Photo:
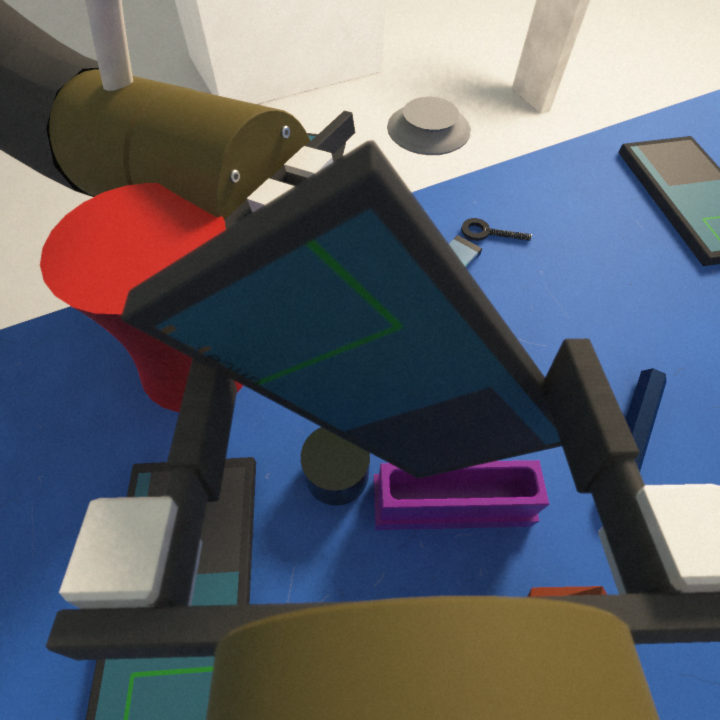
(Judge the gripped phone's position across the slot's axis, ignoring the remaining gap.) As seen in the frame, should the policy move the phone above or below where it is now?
Above

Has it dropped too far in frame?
Yes

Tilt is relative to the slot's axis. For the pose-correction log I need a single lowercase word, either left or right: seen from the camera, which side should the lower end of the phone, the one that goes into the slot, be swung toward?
left

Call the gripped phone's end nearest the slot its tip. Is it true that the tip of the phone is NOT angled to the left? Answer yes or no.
yes

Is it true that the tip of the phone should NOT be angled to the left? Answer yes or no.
no
